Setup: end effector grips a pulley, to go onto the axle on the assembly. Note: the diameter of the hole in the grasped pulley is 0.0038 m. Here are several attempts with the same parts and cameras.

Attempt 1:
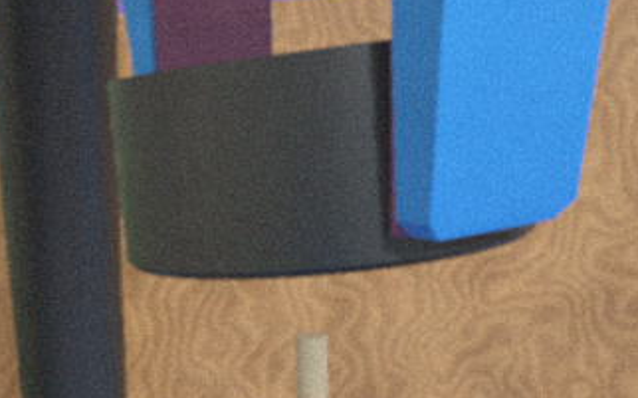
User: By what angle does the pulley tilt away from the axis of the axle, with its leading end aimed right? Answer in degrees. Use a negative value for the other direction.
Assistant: +2

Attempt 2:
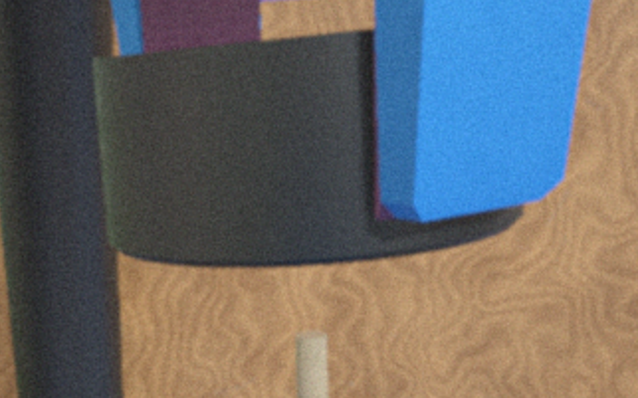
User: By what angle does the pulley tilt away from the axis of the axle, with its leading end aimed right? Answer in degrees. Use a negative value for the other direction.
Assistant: 0

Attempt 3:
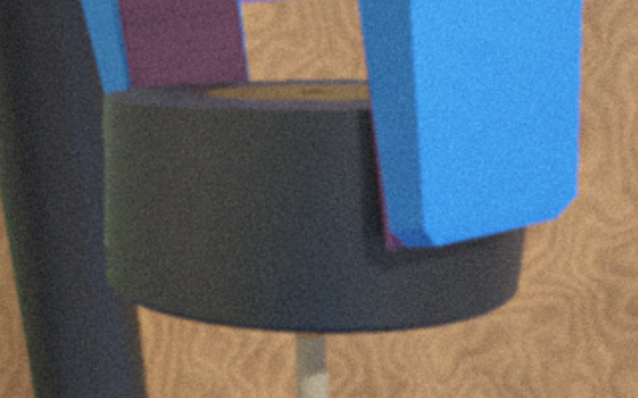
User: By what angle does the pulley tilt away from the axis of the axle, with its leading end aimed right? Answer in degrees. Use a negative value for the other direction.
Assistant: -5
